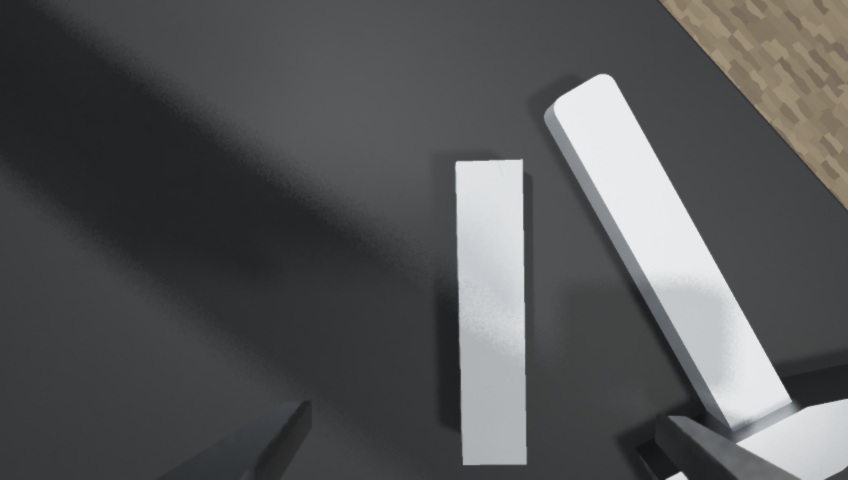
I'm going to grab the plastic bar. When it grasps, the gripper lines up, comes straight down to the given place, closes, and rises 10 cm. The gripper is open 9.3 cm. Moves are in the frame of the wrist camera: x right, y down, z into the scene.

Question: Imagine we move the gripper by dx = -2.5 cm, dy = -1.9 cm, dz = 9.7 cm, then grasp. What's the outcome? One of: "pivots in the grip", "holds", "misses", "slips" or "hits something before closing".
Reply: hits something before closing

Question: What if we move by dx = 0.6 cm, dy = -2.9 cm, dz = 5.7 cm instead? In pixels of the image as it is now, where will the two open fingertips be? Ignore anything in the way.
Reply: (358, 290) and (603, 296)

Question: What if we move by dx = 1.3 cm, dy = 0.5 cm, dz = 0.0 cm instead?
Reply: (358, 431) and (702, 445)

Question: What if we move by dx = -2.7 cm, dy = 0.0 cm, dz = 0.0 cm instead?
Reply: (215, 413) and (554, 427)

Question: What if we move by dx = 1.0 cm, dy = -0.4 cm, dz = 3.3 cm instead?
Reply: (361, 370) and (638, 380)
